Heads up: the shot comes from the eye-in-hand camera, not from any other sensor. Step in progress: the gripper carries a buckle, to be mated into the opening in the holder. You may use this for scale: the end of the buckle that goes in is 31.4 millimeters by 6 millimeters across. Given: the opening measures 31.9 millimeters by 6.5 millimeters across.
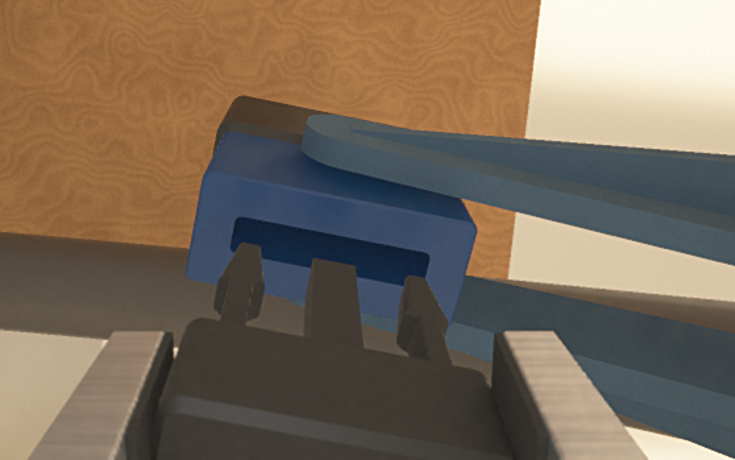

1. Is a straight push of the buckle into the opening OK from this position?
Yes. It's lined up and straight, so push it straight in.
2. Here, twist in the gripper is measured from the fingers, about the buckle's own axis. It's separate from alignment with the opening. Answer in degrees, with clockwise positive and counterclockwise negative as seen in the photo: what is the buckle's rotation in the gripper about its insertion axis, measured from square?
+12.0°
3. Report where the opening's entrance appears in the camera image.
(330,253)
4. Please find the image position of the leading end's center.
(330,278)
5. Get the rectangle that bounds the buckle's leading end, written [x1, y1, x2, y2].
[232, 241, 427, 314]
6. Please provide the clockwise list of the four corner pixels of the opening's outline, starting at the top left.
(235,215), (431,253), (422,289), (228,252)
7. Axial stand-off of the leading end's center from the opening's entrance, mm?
7.6 mm
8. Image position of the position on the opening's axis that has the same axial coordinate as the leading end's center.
(330,278)
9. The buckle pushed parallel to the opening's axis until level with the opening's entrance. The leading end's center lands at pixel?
(329,253)
